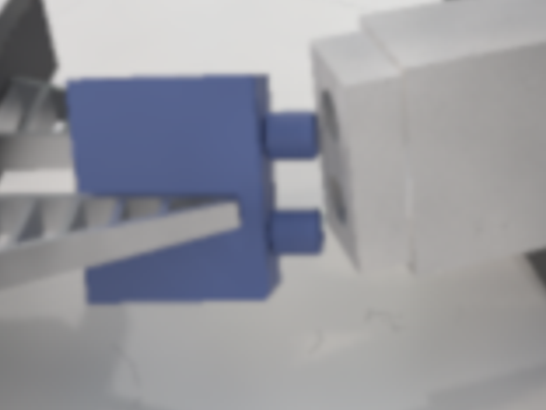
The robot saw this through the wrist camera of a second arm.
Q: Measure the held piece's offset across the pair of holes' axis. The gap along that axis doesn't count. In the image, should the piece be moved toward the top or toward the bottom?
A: Top

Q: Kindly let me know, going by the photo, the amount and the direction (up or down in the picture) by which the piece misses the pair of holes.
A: Down, 3.7 mm

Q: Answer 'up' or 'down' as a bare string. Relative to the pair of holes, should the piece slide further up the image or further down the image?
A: up

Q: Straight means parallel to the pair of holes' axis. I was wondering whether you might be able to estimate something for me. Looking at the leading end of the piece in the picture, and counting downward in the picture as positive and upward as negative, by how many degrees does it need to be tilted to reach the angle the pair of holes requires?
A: -10°

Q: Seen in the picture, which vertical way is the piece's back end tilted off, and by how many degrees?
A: Up, 10°

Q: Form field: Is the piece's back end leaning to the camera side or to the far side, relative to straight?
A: The back end leans 19° to the far side.

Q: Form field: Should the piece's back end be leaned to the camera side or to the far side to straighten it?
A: The back end should be leaned 19° to the camera side.
